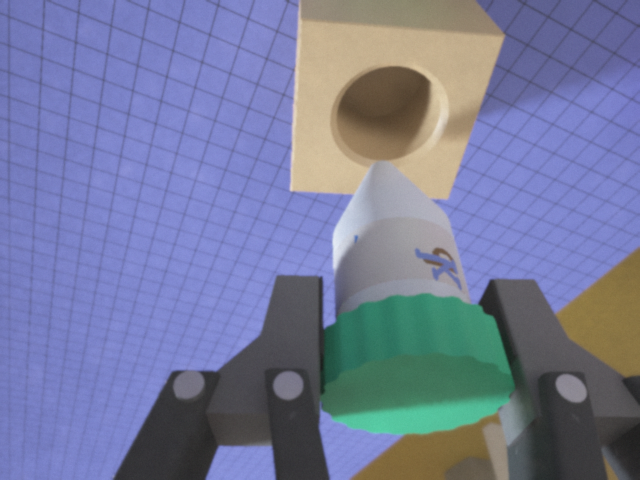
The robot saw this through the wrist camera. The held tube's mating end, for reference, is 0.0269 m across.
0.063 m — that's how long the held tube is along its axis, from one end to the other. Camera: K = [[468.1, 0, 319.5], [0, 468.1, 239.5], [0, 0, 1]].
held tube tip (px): [381, 170]
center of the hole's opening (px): [389, 120]
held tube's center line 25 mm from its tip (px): [391, 240]
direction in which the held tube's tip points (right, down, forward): [0.00, -0.74, 0.67]
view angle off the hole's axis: 30 deg
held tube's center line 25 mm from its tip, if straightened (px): [395, 234]
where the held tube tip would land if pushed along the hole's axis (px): [377, 150]
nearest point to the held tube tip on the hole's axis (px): [394, 139]

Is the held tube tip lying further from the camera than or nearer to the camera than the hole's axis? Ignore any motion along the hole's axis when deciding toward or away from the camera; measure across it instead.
further

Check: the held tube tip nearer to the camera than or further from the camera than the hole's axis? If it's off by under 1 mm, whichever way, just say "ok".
further
